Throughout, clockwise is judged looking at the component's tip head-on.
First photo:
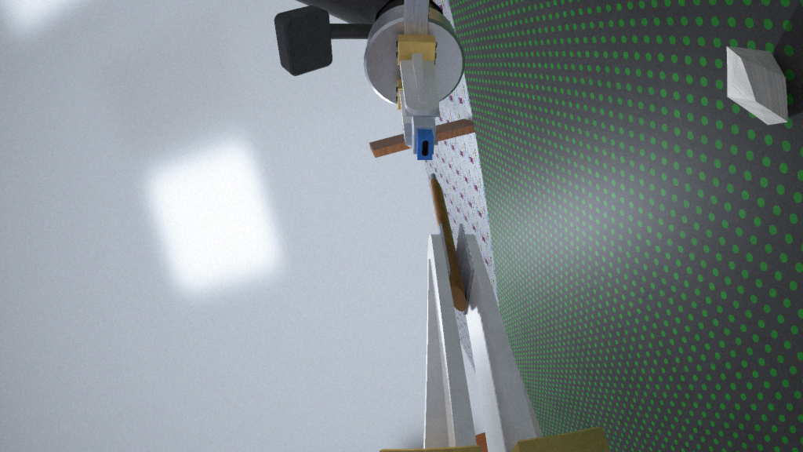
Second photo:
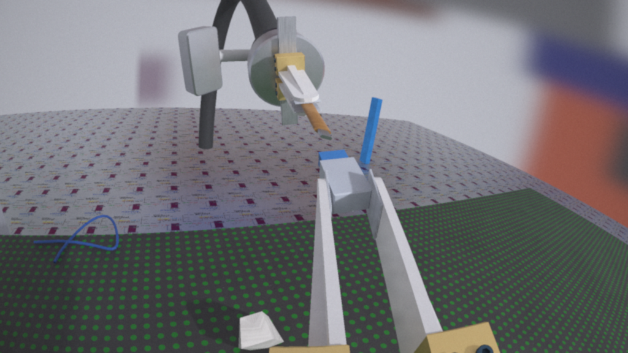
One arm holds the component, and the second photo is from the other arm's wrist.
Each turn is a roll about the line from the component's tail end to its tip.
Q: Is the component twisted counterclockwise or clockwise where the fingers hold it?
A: Clockwise
